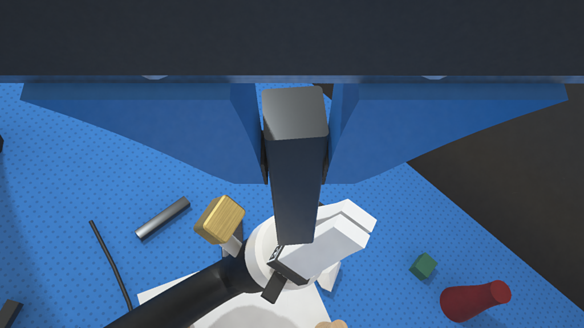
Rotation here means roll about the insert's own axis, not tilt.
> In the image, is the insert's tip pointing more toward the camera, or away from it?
Away
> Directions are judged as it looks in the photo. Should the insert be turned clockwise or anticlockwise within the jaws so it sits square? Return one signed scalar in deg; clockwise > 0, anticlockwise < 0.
5
